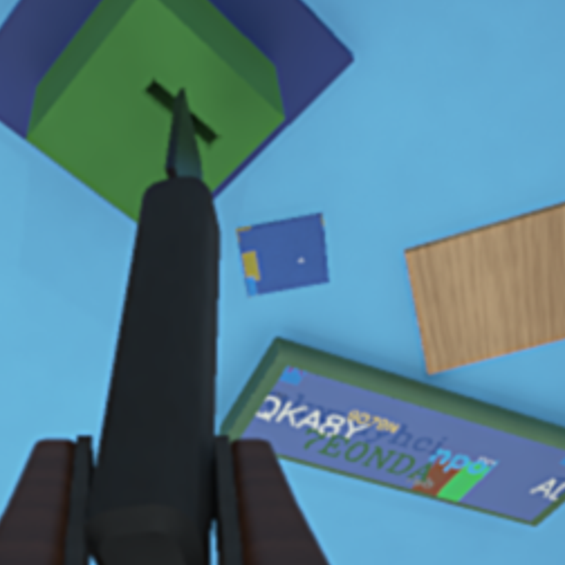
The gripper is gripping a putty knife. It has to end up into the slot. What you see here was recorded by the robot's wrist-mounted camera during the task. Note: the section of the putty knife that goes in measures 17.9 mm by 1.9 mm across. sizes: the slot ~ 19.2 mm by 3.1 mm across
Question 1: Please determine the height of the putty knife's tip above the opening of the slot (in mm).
8.7

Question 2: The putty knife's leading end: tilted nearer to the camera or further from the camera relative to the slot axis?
Further

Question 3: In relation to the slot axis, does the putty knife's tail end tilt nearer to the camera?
Yes

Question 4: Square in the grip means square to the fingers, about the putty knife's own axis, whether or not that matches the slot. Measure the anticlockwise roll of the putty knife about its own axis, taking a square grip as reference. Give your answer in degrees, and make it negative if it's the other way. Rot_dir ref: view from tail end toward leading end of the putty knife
15

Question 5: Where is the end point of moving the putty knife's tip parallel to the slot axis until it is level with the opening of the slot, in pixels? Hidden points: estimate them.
[190, 106]

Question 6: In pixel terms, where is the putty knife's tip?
[191, 125]

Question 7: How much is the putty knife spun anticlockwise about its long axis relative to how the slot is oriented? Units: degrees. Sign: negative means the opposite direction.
-35

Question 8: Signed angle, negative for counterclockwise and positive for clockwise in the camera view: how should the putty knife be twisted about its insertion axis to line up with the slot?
-35°

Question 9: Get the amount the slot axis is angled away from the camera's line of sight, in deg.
26

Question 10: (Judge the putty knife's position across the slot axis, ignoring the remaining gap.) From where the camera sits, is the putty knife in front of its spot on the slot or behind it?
in front

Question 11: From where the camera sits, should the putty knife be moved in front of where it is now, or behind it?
behind

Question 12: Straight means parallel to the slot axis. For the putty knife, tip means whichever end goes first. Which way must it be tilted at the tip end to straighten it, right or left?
left

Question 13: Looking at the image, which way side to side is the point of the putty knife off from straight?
Right

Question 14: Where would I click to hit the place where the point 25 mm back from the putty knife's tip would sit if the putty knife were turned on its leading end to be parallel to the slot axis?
[193, 188]

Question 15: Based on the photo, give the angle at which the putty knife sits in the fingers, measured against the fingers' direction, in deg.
4

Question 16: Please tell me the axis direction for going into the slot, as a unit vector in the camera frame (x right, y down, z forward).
[-0.02, -0.76, 0.65]

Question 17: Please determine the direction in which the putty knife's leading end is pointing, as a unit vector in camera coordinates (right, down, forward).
[0.04, -0.70, 0.72]
